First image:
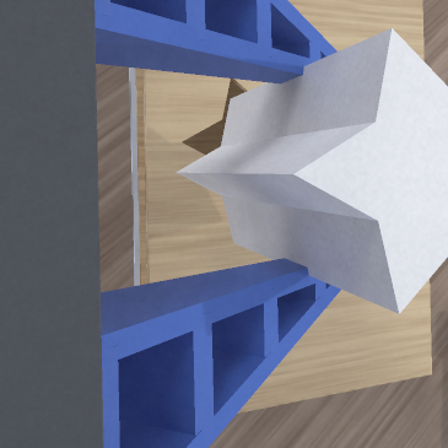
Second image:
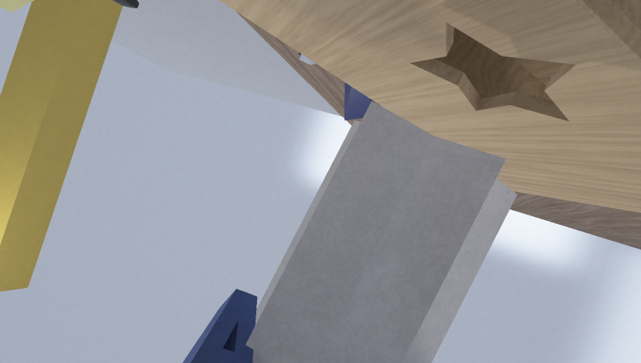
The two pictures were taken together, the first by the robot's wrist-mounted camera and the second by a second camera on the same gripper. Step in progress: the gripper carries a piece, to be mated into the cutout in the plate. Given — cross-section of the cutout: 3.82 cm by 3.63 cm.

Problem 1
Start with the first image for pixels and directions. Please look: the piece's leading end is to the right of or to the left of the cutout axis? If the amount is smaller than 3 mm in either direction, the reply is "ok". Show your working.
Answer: Leading end at x=255, y=170, cutout at x=254, y=141
Gap along the axis ≈ 21.4 mm
Pushed straight in, it lands at x=240, y=169
Its miss has a component of 13.6 px left
Scale that way ≈ 3.5 px/mm
Offset = 13.6 / 3.5 = 3.9 mm
=> Left
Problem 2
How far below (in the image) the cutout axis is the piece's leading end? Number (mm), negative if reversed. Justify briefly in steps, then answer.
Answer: Leading end at x=255, y=170, cutout at x=254, y=141
Gap along the axis ≈ 21.4 mm
Pushed straight in, it lands at x=240, y=169
Its miss has a component of 28.5 px toward the bottom of the picture
Scale that way ≈ 3.4 px/mm
Offset = 28.5 / 3.4 = 8.4 mm
=> 8.4
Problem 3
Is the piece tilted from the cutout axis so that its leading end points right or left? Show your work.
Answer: Leading end at x=255, y=170
50 mm back along its center line: x=320, y=169
If it were straight, that would be at x=309, y=171
The difference has a component of 10.9 px right
At about 5.0 px/mm, that's 10.9 / 5.0 = 2.2 mm
Its back end leans asin(2.2 / 50) = 3° that way, so its leading end points left
=> Left
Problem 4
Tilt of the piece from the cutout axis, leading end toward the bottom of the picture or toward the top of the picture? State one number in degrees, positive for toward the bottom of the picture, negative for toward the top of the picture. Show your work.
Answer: Leading end at x=255, y=170
50 mm back along its center line: x=320, y=169
If it were straight, that would be at x=309, y=171
The difference has a component of 1.1 px toward the top of the picture
At about 5.1 px/mm, that's 1.1 / 5.1 = 0.2 mm
Its back end leans asin(0.2 / 50) = 0° that way
=> 0
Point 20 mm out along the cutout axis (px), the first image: x=269, y=138
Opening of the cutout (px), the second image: x=490, y=79
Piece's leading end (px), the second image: x=432, y=149
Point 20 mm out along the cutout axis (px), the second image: x=451, y=160
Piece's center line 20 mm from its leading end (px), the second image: x=386, y=238
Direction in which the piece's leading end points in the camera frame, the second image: [0.46, -0.89, 0.01]
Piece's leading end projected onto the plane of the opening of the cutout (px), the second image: x=477, y=55
